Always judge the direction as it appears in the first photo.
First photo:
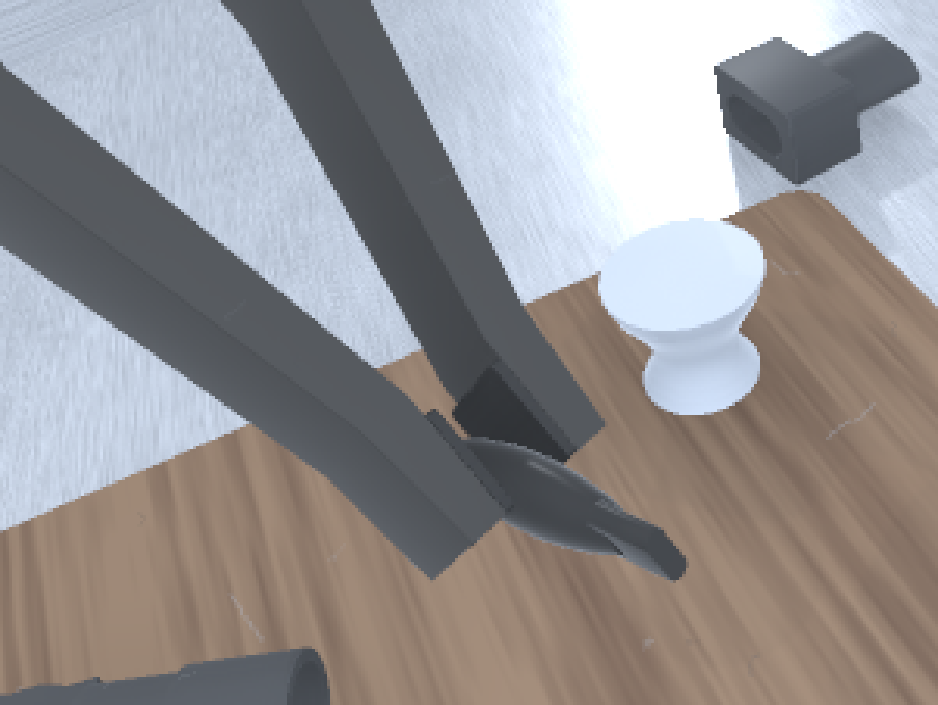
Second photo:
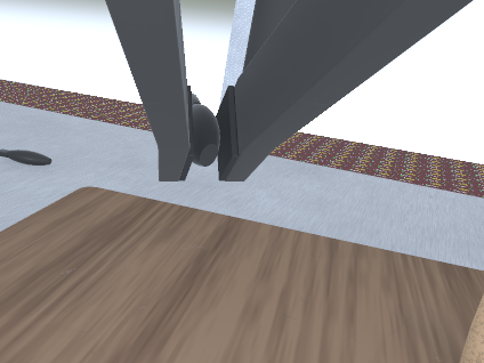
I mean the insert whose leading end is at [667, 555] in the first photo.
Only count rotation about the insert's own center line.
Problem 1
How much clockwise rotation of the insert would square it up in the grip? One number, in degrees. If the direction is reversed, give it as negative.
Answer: 18.7
